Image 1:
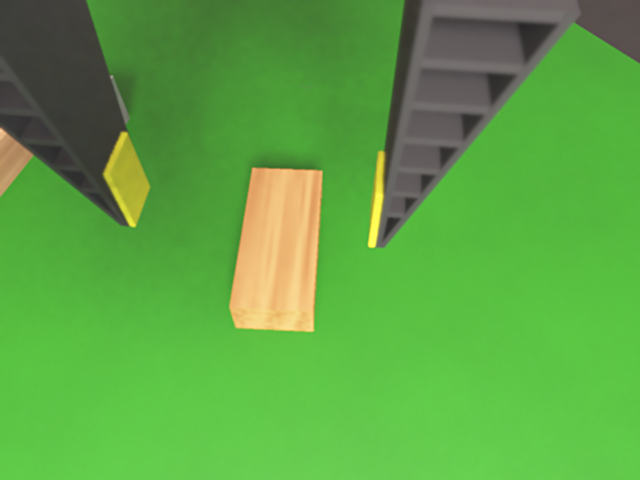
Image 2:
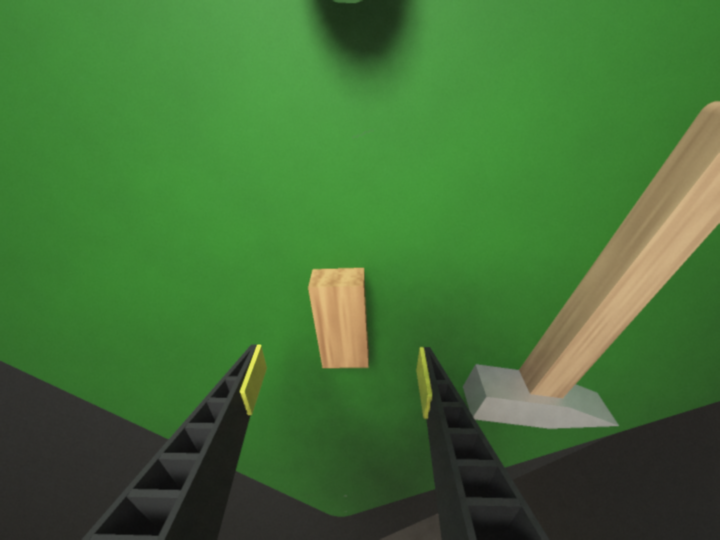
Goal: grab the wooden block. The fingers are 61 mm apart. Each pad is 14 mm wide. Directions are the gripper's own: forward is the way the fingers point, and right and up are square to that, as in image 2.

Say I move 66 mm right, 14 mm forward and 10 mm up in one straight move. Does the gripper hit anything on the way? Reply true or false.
false

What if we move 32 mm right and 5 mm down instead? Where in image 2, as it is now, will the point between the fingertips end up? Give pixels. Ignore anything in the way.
(419, 367)
